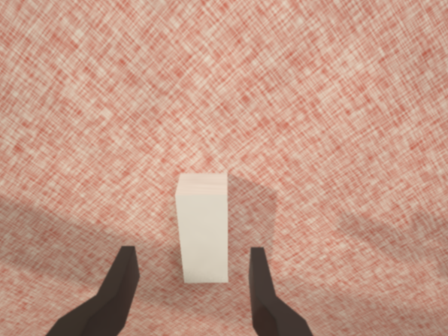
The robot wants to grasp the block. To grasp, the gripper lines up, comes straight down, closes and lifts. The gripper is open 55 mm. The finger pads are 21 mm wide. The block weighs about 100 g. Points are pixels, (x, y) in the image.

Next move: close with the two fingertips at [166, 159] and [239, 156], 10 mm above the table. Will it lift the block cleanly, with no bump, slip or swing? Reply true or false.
false
